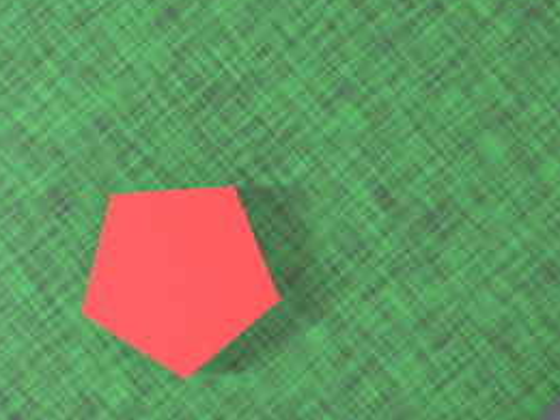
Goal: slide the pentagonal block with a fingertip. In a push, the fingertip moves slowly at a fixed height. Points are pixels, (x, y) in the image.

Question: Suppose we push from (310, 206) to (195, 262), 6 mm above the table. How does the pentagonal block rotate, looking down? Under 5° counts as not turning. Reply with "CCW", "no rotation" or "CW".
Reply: no rotation
